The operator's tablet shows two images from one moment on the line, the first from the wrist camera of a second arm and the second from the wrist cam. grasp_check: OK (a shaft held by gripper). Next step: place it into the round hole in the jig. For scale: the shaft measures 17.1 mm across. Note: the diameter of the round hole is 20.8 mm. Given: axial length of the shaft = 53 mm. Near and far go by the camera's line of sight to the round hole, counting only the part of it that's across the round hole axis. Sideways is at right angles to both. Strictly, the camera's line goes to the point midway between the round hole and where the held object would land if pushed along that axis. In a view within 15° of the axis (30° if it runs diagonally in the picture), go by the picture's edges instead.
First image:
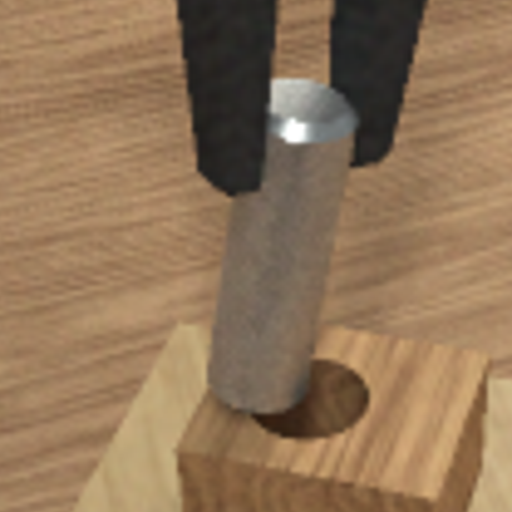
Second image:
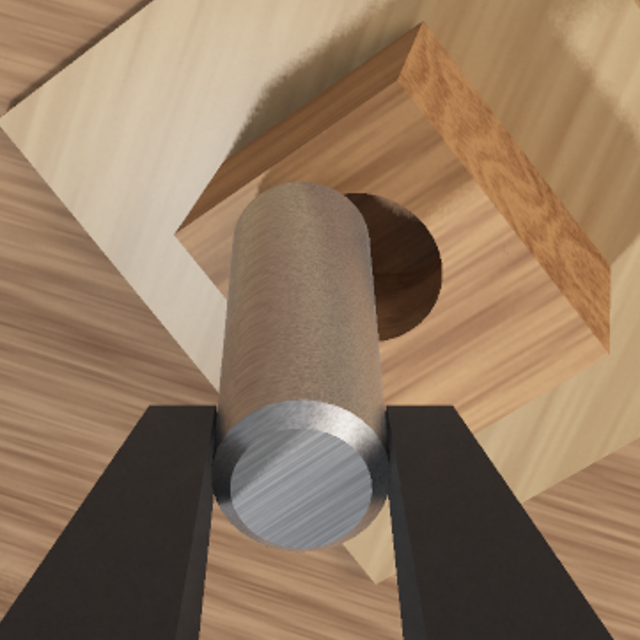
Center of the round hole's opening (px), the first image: (308, 398)
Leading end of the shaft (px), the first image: (255, 389)
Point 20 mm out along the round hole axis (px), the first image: (304, 304)
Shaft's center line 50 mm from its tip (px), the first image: (299, 121)
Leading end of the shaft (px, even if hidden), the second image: (301, 237)
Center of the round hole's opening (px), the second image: (361, 268)
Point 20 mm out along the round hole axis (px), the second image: (334, 340)
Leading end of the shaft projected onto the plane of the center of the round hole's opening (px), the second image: (304, 229)
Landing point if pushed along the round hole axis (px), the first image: (256, 400)
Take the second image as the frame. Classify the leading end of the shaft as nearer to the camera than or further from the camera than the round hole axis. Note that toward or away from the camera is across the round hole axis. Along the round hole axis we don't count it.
Nearer
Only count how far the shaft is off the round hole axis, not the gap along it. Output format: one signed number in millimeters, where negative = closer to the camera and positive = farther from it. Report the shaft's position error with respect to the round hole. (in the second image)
-1.9
